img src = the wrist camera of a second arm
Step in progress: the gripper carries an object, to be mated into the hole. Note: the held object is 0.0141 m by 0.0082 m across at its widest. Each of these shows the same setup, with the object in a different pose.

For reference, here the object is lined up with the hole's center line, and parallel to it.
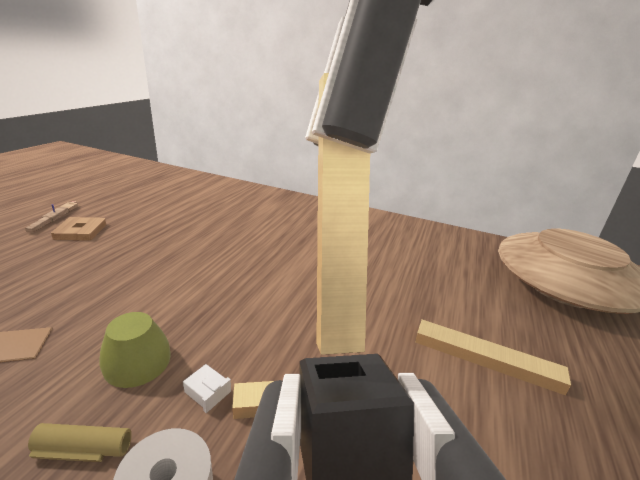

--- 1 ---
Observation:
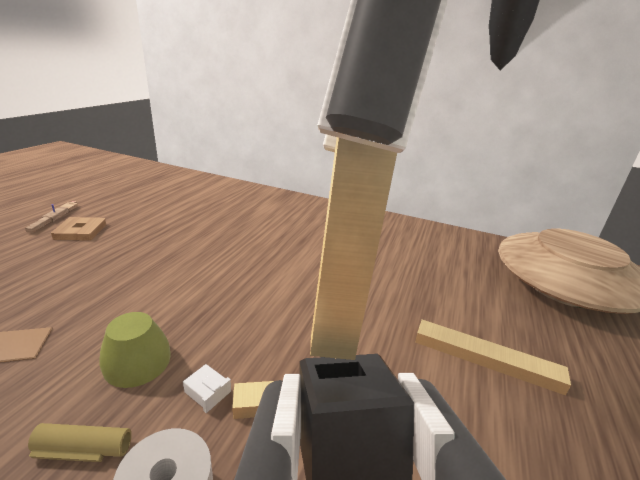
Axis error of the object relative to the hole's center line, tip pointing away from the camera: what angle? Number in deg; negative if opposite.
18
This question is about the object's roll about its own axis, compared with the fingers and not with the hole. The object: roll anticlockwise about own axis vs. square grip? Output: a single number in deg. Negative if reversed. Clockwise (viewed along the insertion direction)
6
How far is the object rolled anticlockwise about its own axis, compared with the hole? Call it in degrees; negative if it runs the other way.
-9
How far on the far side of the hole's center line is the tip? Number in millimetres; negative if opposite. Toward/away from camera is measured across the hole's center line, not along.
-0.7
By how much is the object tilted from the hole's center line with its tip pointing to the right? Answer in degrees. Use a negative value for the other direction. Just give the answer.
-7
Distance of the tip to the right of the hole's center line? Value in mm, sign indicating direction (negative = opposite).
-2.5
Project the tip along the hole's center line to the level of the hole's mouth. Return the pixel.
[331, 370]
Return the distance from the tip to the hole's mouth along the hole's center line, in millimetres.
7.5

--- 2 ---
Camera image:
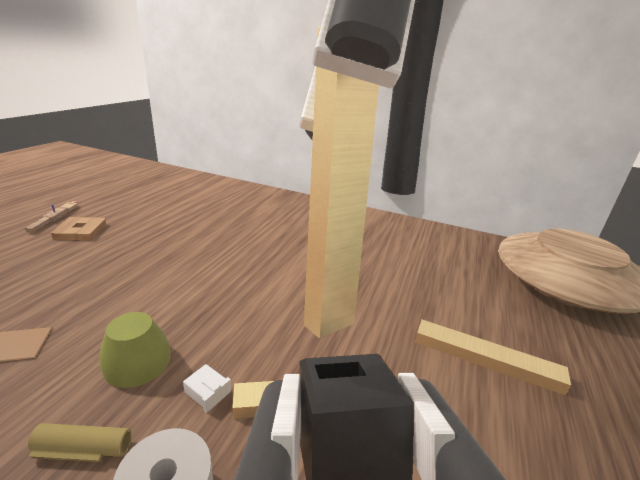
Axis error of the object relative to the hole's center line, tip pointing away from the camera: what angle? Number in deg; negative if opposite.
13
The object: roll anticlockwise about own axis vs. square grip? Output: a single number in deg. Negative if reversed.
29
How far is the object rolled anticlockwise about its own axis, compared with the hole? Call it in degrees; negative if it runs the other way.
29
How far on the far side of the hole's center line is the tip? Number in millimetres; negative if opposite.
-0.9
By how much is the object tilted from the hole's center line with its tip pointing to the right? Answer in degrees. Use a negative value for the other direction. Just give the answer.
-3
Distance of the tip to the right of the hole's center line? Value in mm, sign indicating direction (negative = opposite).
-3.6
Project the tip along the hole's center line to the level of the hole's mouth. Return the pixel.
[328, 370]
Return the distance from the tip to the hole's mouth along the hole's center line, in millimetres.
15.6

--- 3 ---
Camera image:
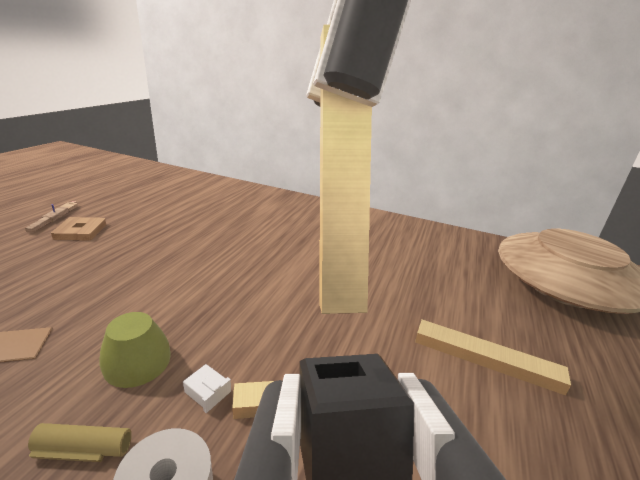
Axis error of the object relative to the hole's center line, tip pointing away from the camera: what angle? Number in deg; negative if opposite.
0
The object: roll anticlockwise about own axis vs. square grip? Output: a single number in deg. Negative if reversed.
-4
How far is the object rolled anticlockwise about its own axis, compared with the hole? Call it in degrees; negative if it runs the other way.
-4
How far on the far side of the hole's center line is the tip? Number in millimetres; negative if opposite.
-0.1
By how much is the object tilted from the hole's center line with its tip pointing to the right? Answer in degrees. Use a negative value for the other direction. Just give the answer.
0
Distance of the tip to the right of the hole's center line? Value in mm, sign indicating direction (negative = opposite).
0.6
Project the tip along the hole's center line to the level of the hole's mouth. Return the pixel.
[341, 370]
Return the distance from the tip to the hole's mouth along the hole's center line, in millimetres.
20.7

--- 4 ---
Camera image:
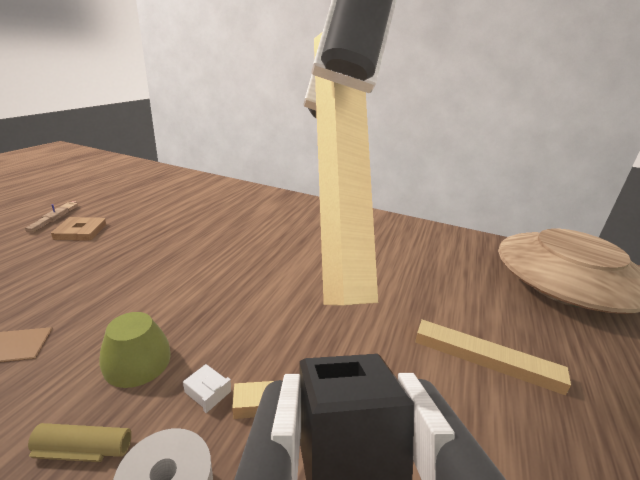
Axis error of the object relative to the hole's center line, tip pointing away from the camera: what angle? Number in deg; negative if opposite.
-16
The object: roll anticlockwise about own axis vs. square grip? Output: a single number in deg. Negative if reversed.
32
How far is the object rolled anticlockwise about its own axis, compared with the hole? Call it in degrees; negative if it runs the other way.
32
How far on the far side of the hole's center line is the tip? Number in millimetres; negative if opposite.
-10.7
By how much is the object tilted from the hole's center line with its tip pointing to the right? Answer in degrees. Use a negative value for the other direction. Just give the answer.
4
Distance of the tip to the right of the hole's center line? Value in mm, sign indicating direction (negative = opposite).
3.2
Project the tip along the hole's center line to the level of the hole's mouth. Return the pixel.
[349, 388]
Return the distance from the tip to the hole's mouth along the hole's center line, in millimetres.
26.0
